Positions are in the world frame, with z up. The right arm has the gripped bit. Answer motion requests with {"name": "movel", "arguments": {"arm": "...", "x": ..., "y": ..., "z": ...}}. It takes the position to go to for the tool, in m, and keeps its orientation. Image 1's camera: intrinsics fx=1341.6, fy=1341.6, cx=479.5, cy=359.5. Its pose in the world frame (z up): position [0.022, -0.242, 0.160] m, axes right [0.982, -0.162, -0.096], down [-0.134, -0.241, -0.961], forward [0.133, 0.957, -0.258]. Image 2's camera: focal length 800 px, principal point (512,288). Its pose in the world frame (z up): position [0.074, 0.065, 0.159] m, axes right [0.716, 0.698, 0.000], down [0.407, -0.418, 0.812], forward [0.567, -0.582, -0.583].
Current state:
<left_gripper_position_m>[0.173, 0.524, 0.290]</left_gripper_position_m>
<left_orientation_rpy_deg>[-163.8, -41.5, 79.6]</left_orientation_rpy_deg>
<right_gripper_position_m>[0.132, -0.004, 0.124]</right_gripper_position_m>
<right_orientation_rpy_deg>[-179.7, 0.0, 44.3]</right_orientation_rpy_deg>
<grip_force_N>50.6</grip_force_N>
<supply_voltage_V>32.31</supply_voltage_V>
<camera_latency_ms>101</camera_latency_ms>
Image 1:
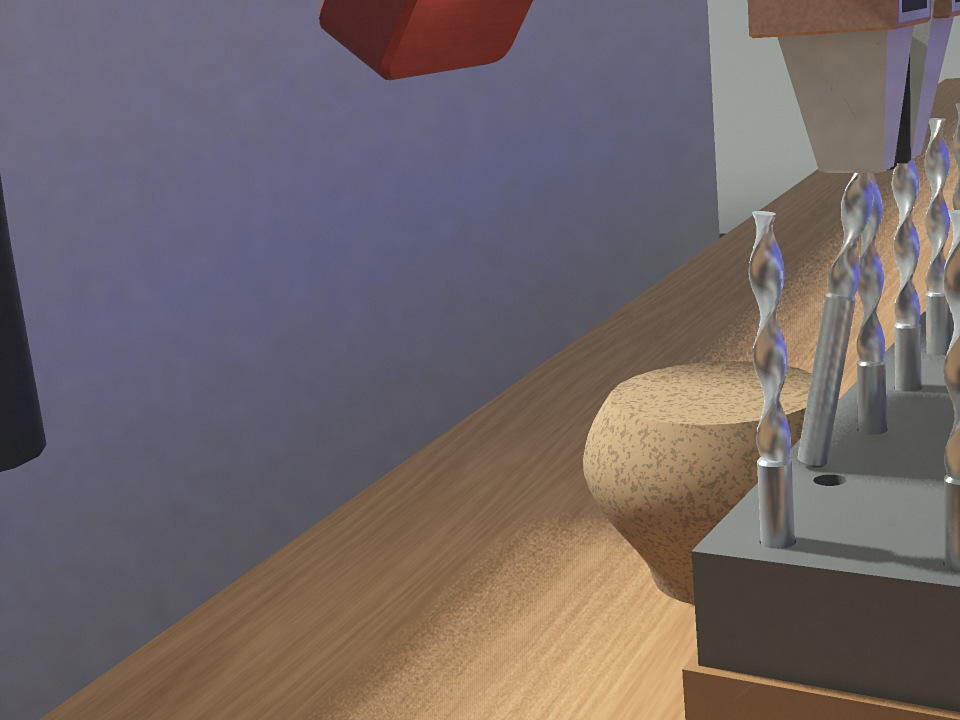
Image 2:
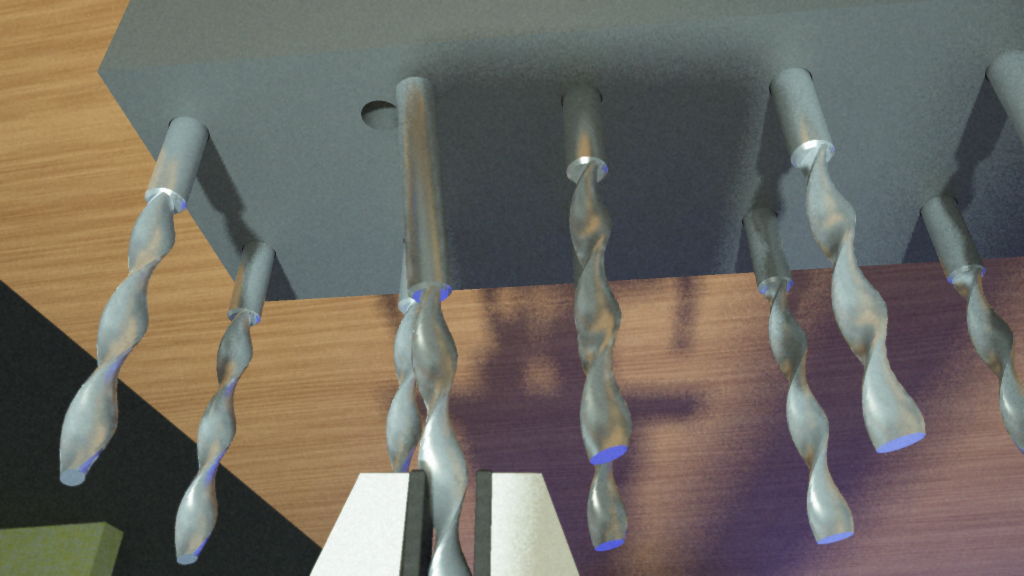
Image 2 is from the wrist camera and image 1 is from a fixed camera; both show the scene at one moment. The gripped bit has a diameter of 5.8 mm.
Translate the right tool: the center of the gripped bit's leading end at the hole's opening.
{"name": "movel", "arguments": {"arm": "right", "x": 0.132, "y": -0.013, "z": 0.123}}

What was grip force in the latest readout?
50.6 N

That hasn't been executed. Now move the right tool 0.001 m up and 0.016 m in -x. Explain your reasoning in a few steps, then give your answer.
Now at [0.132, -0.004, 0.124]
Move by [-0.016, 0.000, 0.001]
x: 0.132 - 0.016 = 0.116
y: -0.004 + 0.000 = -0.004
z: 0.124 + 0.001 = 0.125
Final answer: {"name": "movel", "arguments": {"arm": "right", "x": 0.116, "y": -0.004, "z": 0.125}}
